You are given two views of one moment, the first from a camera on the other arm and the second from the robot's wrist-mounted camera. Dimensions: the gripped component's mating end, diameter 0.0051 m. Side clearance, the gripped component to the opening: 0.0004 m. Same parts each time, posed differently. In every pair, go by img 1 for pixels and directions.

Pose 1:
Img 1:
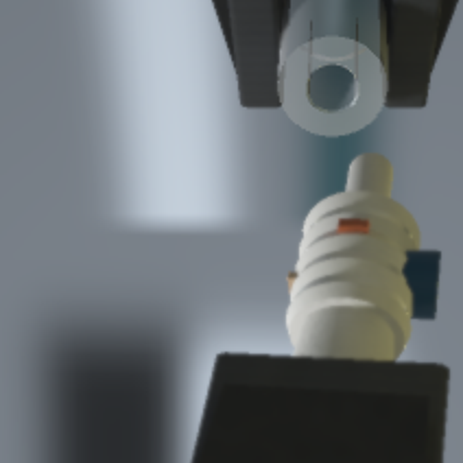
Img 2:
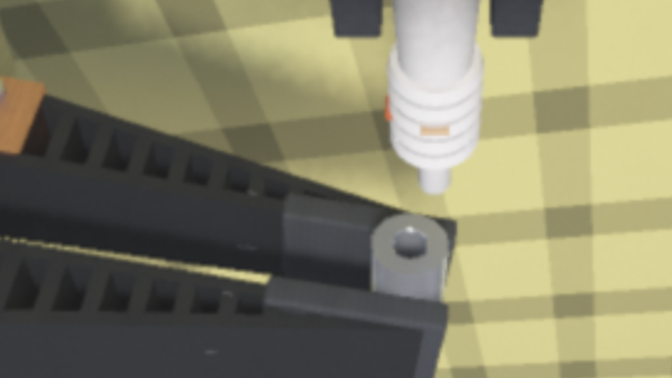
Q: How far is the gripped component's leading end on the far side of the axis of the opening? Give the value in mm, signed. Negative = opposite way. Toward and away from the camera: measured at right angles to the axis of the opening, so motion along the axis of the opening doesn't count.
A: 3.1
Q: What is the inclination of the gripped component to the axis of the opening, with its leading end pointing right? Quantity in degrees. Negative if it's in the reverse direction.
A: 6
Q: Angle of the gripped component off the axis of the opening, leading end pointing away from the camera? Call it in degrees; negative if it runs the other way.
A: 3
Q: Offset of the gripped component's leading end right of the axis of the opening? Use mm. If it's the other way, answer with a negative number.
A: 4.7
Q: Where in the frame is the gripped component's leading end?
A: (371, 170)
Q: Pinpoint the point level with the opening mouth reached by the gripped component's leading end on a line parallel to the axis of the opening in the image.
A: (371, 112)
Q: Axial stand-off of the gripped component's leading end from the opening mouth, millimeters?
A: 9.4 mm

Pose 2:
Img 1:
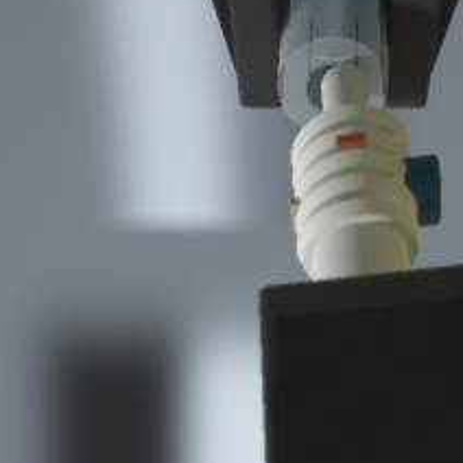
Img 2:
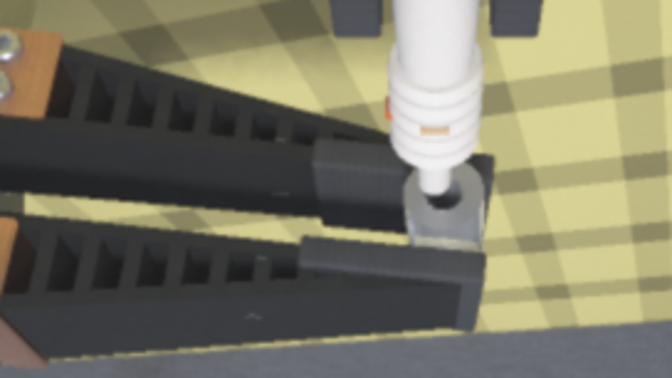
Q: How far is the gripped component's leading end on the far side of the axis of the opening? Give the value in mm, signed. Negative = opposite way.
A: -1.6
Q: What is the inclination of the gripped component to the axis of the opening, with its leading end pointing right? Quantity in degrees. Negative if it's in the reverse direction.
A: -5
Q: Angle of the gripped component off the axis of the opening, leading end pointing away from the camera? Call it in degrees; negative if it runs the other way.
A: -2
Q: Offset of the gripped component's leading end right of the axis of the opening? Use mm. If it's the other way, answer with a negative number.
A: 1.3
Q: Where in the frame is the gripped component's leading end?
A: (343, 83)
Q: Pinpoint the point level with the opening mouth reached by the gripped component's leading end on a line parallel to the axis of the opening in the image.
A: (343, 77)
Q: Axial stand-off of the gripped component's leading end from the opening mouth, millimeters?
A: 1.0 mm

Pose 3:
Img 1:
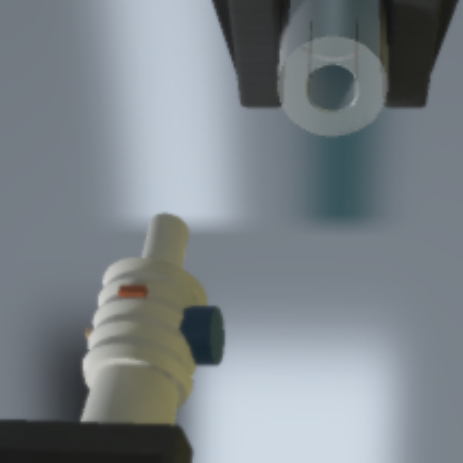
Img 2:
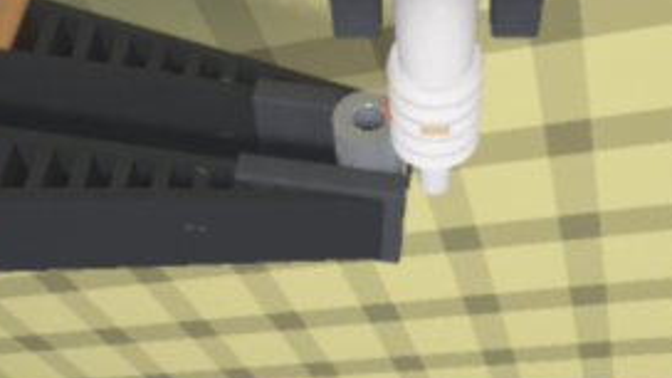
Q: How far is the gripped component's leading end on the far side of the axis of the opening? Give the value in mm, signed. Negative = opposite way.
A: 16.5
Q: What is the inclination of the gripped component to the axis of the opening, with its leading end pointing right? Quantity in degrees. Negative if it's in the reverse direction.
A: 3
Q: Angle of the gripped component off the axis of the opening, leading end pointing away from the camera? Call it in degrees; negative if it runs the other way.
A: -1
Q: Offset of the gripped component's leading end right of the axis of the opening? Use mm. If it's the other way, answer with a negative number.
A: -18.4
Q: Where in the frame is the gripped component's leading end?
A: (169, 227)
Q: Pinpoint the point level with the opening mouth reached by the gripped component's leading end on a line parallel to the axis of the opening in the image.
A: (175, 180)
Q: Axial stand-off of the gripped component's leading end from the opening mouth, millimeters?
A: 8.2 mm

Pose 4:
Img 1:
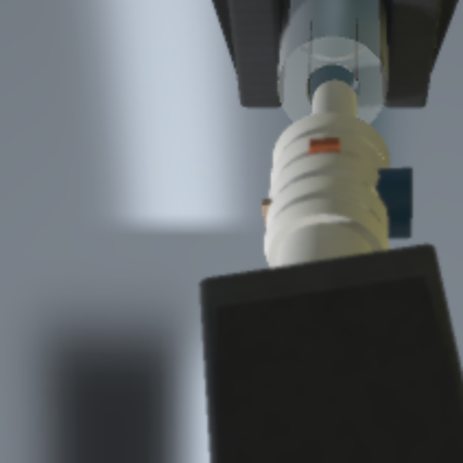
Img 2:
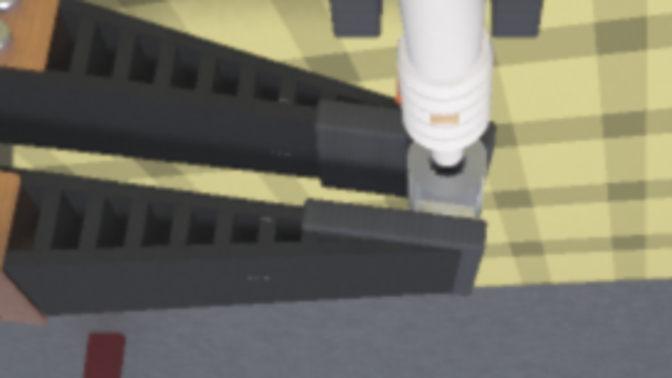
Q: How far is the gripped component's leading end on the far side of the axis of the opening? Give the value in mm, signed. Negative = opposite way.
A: 0.0
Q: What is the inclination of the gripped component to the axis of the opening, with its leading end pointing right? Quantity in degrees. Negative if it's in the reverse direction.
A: 1
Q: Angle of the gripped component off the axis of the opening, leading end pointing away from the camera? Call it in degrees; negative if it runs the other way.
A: 2
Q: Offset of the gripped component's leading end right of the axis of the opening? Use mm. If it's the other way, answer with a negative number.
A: 0.3
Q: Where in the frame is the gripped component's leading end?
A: (334, 100)
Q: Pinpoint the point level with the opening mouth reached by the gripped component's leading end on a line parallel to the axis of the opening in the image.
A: (335, 89)
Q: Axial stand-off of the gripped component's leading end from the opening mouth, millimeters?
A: 1.8 mm
